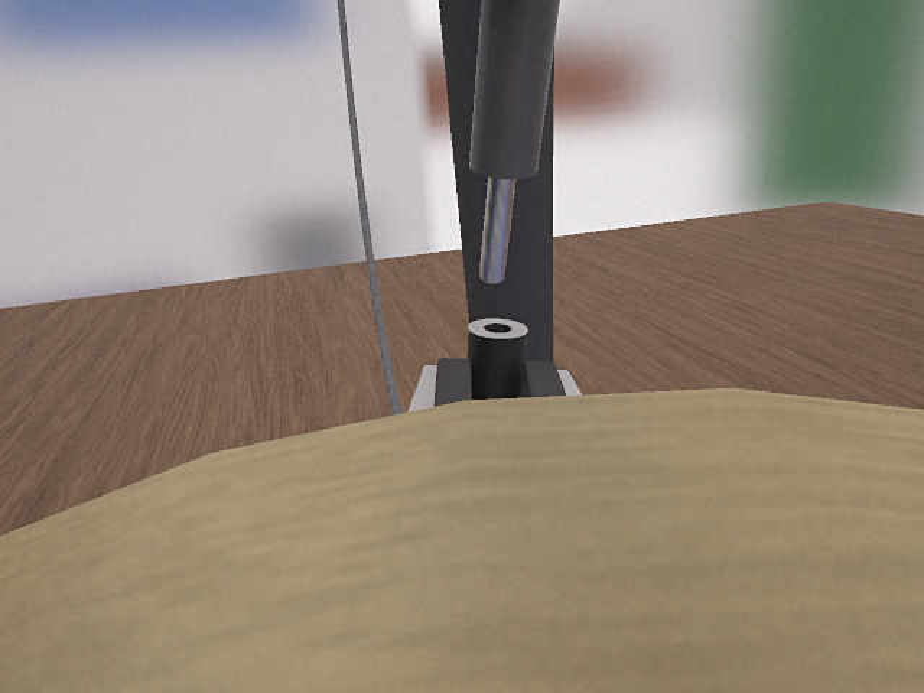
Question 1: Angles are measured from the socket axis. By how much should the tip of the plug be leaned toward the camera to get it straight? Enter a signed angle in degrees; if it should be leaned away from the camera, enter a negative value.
12.5°
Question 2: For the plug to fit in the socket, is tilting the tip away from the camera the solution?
No
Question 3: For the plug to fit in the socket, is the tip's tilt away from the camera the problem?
Yes
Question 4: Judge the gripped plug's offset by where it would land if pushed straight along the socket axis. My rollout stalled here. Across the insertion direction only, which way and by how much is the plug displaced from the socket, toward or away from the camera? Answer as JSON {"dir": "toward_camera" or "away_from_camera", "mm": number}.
{"dir": "toward_camera", "mm": 2}
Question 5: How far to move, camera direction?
2 mm away from the camera.
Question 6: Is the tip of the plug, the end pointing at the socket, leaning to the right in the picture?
No
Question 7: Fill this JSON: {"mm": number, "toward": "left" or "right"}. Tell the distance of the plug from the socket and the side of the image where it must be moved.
{"mm": 1, "toward": "right"}
